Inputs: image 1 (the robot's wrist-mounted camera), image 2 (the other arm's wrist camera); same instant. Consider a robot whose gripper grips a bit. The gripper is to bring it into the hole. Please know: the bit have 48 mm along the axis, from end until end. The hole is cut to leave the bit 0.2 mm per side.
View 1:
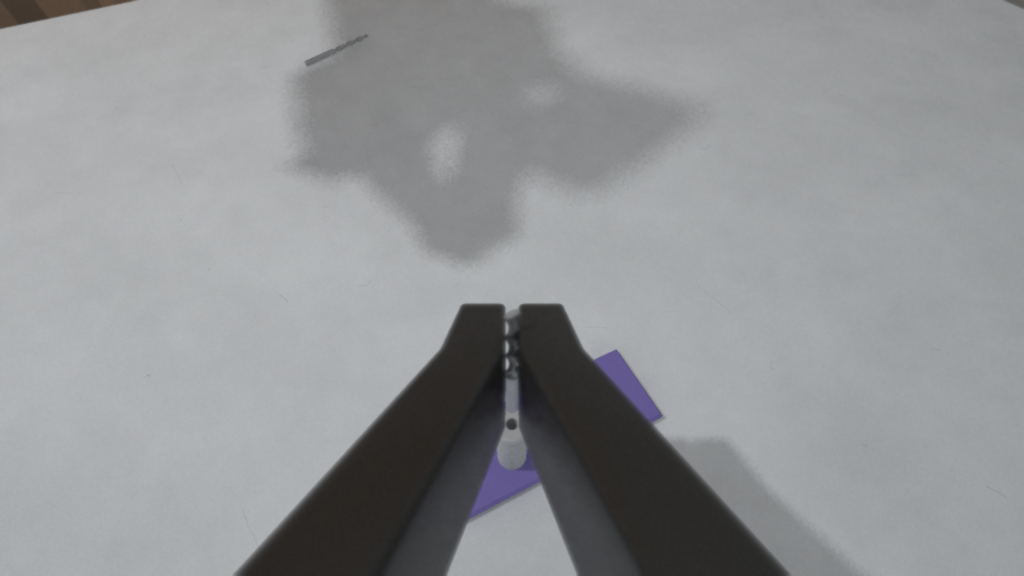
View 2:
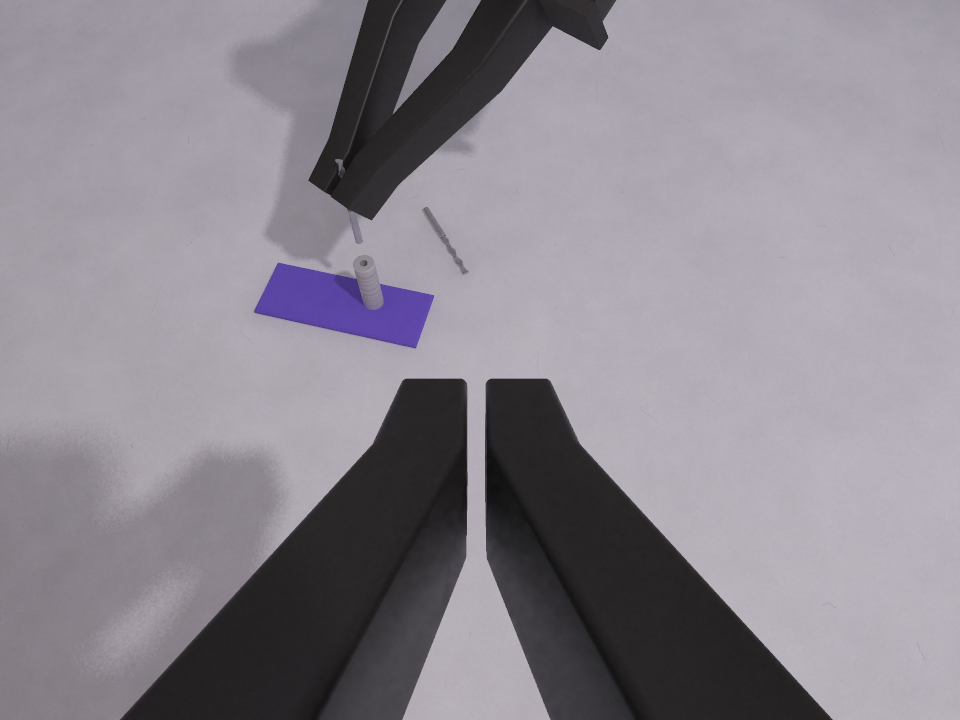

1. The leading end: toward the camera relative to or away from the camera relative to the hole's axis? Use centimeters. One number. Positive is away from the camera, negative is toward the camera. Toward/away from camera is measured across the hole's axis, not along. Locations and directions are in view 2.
0.04
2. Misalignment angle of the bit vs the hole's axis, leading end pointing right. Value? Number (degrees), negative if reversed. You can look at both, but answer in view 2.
0
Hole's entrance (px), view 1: (511, 424)
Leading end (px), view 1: (511, 408)
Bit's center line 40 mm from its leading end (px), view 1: (511, 335)
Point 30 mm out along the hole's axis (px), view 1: (511, 382)
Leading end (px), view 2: (359, 241)
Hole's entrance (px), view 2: (363, 263)
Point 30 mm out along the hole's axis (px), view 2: (352, 219)
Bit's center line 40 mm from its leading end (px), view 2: (342, 176)
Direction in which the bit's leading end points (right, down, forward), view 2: [0.02, 0.49, 0.87]
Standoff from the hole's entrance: 1.47 cm
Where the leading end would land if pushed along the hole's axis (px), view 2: (364, 262)
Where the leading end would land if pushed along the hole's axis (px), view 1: (511, 426)
